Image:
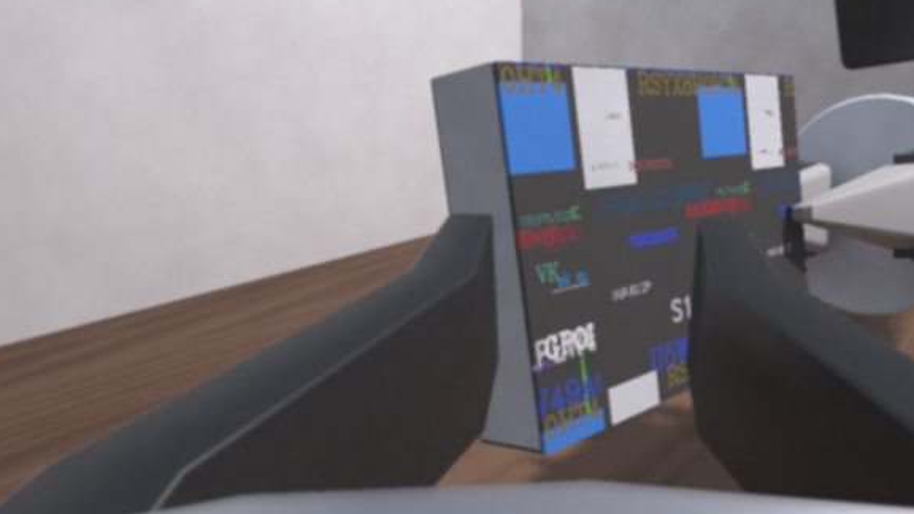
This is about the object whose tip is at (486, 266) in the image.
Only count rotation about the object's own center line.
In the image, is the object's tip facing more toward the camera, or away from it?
Toward
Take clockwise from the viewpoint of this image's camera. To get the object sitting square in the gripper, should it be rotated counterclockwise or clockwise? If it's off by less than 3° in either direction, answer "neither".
neither
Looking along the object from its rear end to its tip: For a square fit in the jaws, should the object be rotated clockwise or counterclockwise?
Counterclockwise
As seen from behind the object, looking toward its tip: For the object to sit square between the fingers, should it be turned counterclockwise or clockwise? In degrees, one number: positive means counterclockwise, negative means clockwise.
2
